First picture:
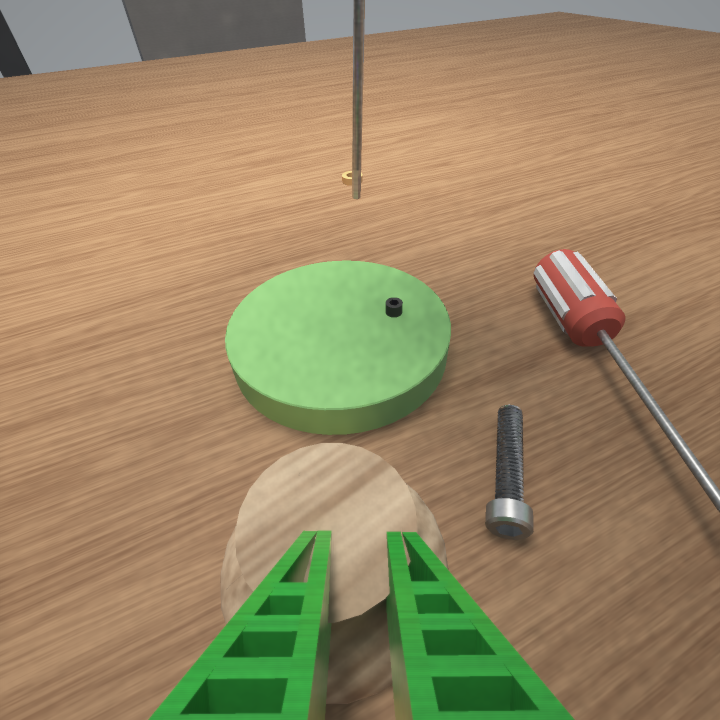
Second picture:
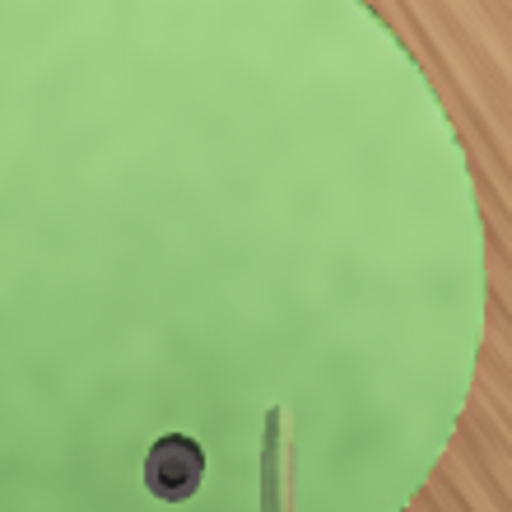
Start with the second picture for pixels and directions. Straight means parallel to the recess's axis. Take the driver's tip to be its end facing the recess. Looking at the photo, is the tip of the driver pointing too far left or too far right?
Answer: It's pointing too far left.

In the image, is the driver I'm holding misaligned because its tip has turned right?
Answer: No

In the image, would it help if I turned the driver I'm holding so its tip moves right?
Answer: Yes

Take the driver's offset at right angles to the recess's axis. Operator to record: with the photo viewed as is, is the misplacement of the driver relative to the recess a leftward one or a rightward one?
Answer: Rightward

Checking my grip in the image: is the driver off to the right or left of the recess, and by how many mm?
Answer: Right, 9.6 mm

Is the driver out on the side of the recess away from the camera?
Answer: No

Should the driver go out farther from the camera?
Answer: Yes

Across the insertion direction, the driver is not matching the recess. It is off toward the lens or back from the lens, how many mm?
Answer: Toward the lens, 18.3 mm.

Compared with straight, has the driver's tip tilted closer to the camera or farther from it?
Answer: Closer to the camera.

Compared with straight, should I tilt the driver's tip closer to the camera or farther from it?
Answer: Farther from the camera.

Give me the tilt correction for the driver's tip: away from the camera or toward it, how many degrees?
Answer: Away from the camera, 2°
